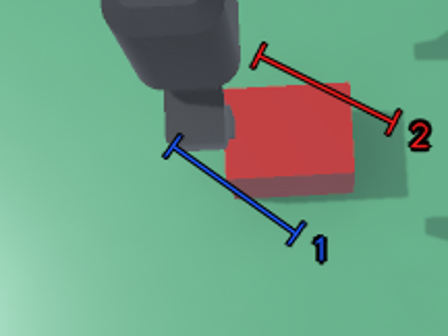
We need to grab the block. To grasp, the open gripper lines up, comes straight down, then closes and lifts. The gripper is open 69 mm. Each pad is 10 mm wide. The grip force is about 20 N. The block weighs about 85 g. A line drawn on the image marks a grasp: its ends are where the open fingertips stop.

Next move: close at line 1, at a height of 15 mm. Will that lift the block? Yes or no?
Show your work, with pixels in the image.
Open fingertips: [172, 146] and [296, 233]
Way in: clear.
The fingers overlap it by 28 mm from their tips.
They meet a corner or a slope.
That's too steep for friction to hold.
Answer: No
